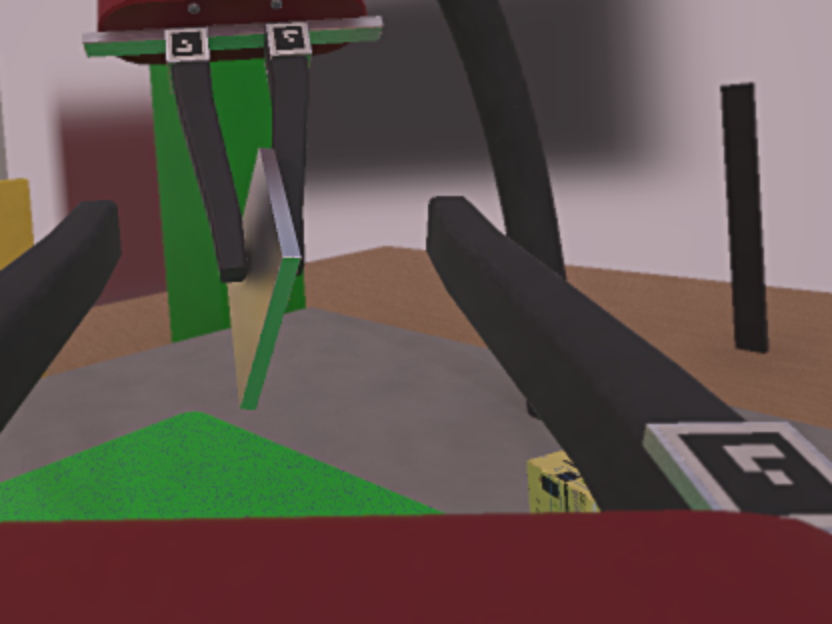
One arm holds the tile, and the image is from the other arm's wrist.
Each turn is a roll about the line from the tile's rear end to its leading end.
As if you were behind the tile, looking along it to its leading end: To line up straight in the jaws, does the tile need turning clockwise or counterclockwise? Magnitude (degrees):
clockwise, 13°

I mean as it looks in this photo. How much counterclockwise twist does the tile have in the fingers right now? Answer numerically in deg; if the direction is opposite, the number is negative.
-13
